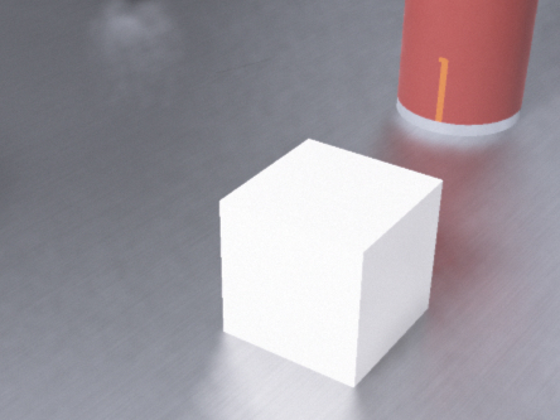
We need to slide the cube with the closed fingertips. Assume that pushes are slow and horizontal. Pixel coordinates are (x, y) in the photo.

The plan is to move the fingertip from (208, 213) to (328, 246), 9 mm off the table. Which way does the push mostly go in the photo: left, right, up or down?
right

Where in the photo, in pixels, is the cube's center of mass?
(330, 257)

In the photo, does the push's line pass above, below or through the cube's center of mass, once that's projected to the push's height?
Above it

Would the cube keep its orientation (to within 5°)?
No
